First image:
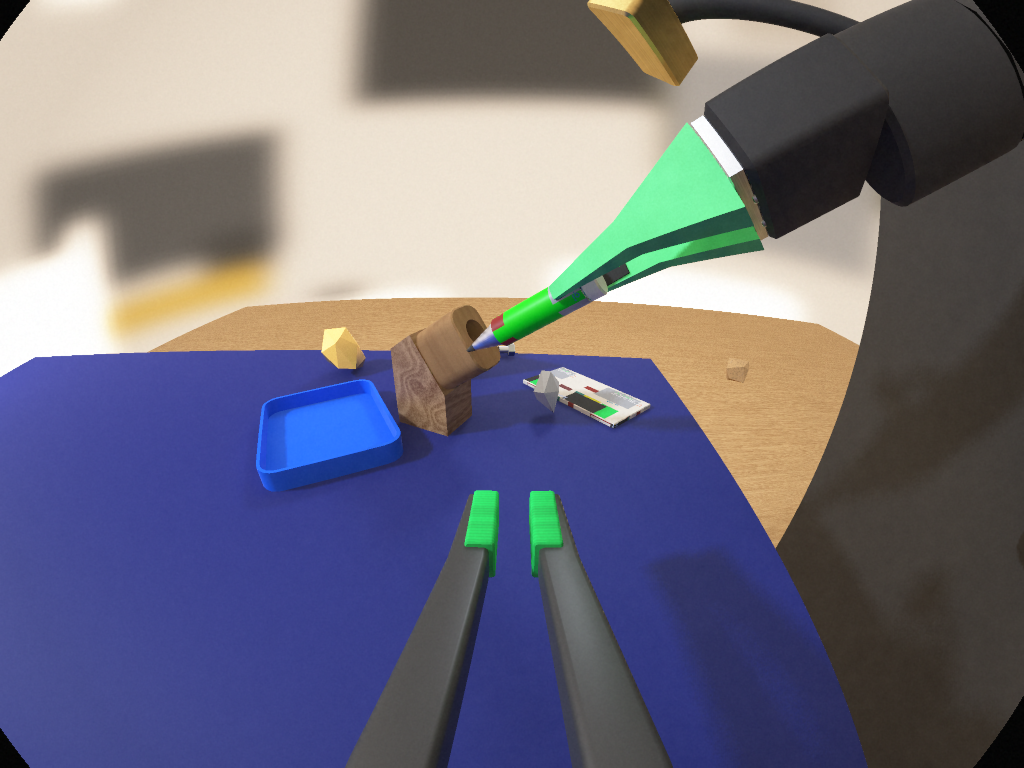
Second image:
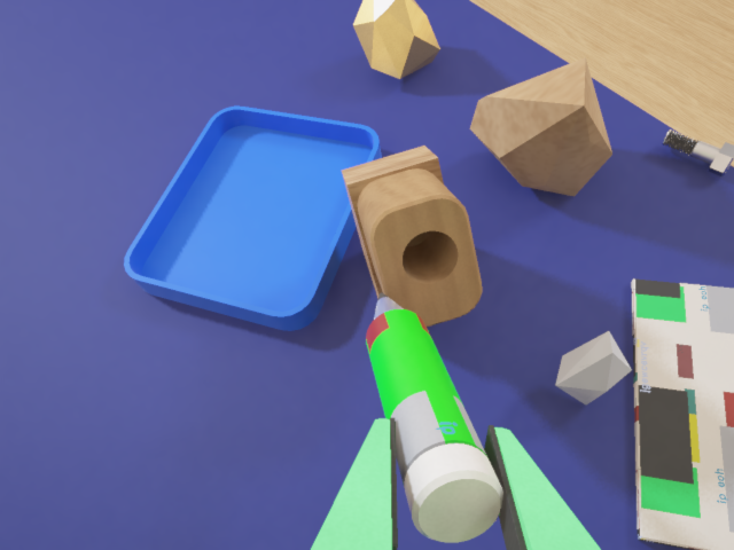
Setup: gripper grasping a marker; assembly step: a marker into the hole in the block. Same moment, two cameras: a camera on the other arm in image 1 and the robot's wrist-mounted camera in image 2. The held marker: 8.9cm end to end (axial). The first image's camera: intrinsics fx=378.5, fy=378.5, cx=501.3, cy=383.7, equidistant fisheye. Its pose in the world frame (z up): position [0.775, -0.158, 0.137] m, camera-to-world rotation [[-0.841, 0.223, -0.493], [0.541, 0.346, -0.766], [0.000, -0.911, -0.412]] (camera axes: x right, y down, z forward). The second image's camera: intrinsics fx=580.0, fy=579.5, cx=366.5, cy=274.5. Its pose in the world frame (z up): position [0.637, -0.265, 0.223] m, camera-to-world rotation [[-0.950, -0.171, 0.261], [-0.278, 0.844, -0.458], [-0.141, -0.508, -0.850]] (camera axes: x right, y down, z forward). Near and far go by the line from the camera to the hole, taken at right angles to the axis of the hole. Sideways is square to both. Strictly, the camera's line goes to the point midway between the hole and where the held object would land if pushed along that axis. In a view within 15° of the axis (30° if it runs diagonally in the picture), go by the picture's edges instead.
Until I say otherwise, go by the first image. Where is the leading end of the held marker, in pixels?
[467, 350]

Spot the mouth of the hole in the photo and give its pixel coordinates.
[476, 332]

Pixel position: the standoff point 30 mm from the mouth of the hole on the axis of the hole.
[513, 310]

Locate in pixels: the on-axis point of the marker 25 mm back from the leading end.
[499, 332]

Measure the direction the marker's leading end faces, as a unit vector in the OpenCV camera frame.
[-0.75, 0.35, 0.56]

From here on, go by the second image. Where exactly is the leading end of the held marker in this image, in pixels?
[381, 295]

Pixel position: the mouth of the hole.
[430, 257]

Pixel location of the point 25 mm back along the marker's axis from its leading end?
[395, 334]

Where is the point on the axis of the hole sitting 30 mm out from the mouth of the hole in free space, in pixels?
[456, 300]

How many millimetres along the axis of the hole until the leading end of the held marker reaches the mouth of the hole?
0.1 mm

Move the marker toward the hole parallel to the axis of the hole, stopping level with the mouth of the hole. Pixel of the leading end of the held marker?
[381, 295]

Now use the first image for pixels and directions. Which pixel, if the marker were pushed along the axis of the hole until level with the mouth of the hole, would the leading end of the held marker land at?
[467, 350]

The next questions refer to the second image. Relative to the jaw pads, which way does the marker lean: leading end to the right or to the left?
Left

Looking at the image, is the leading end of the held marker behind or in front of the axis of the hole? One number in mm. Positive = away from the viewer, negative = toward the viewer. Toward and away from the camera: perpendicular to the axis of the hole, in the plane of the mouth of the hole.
4.3

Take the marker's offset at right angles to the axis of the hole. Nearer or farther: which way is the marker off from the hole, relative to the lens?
Farther

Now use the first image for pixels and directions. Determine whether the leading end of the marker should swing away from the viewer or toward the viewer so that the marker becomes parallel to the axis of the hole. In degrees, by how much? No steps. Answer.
0°
